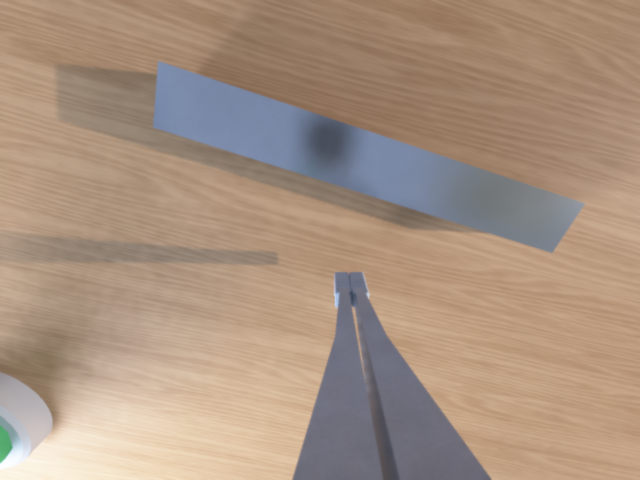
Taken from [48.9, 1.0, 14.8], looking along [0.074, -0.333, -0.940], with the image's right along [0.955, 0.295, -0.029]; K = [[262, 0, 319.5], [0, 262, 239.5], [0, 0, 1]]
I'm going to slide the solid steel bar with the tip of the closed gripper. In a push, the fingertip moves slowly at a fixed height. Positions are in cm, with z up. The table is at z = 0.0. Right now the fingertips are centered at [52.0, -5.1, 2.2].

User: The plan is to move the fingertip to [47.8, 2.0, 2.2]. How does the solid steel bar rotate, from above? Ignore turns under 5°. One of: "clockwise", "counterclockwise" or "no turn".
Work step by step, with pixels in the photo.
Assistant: The push goes from [348, 278] to [310, 115].
In the photo, it goes mostly up.
The center of mass is at [369, 164].
The push's line passes left of the center of mass.
Pushing up, left of the center of mass, turns it clockwise.
Answer: clockwise
